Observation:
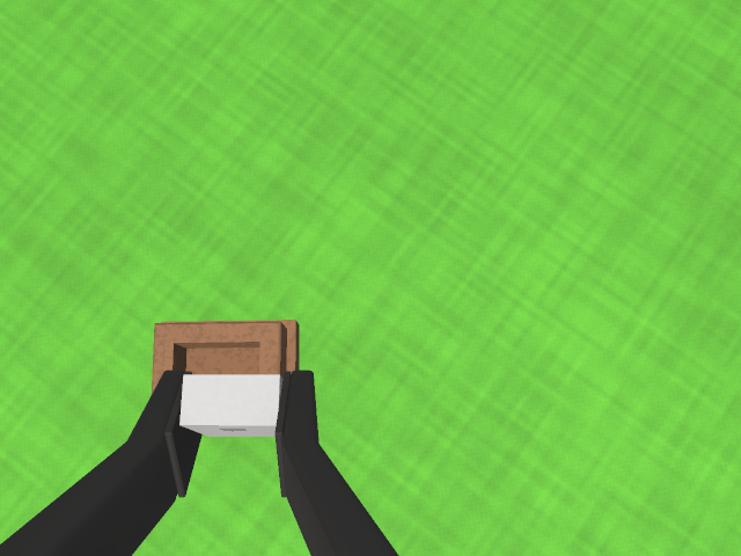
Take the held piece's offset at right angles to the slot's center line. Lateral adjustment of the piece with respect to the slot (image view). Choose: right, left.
Left
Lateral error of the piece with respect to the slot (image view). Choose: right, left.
Right
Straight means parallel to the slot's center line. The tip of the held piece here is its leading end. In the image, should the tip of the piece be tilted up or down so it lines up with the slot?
up
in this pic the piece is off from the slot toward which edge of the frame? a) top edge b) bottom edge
b
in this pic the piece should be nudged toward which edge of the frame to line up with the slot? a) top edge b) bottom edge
a
